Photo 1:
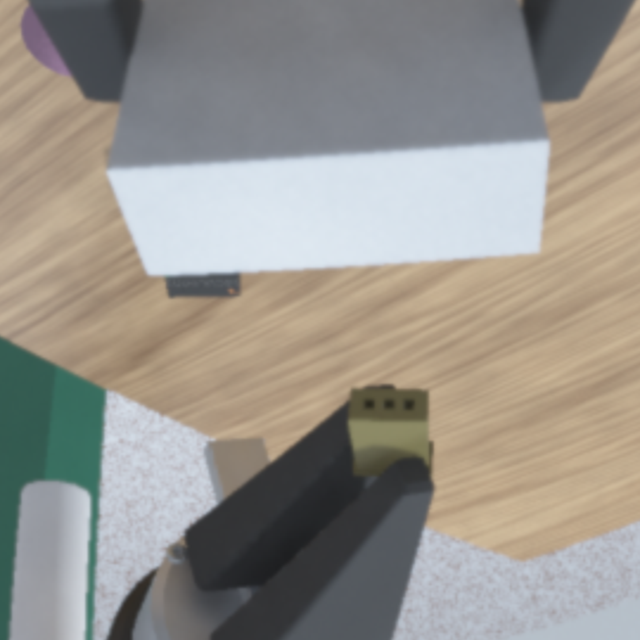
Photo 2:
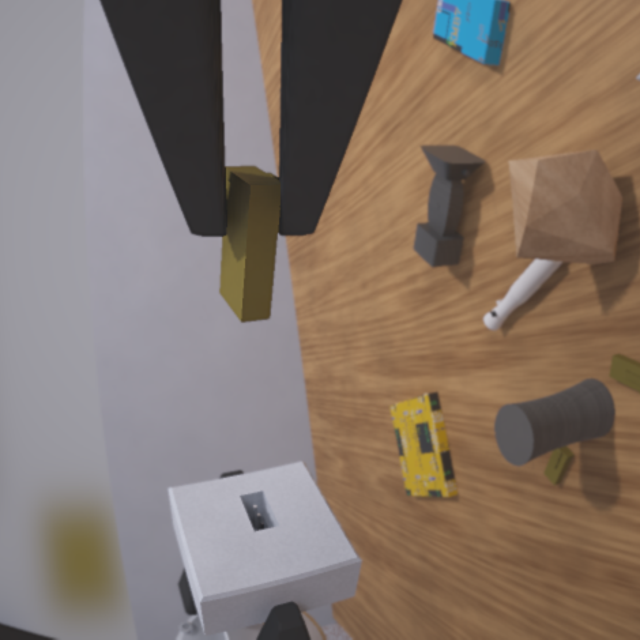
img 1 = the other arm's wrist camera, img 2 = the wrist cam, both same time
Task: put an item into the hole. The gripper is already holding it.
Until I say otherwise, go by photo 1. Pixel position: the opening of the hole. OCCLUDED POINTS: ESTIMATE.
(377, 118)
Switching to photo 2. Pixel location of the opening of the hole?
(258, 510)
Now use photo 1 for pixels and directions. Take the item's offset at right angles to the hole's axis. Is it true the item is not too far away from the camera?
Yes
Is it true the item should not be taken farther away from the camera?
No
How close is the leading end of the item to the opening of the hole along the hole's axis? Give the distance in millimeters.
58 mm
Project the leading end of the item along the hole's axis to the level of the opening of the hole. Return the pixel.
(359, 142)
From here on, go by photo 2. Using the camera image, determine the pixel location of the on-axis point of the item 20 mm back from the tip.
(251, 202)
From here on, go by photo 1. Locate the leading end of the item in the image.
(388, 404)
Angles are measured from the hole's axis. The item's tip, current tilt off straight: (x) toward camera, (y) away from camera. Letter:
x
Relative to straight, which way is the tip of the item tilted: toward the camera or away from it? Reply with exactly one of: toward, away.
toward
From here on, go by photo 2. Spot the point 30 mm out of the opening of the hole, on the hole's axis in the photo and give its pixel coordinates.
(258, 416)
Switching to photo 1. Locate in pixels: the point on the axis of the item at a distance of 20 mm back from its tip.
(393, 450)
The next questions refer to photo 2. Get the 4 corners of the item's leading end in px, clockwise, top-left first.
(219, 294), (246, 291), (270, 320), (240, 323)
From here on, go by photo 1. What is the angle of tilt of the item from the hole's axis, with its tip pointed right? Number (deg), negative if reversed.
0.6
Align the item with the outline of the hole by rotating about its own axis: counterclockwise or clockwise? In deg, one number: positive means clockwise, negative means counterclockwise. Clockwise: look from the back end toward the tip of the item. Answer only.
4.6
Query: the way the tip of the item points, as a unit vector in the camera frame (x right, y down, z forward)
[-0.09, -0.66, -0.74]
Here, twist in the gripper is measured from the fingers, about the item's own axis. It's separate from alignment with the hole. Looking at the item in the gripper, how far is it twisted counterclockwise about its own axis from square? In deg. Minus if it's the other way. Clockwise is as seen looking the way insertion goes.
21.2
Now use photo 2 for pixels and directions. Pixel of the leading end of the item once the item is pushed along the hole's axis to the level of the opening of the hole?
(247, 519)
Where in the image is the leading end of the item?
(243, 306)
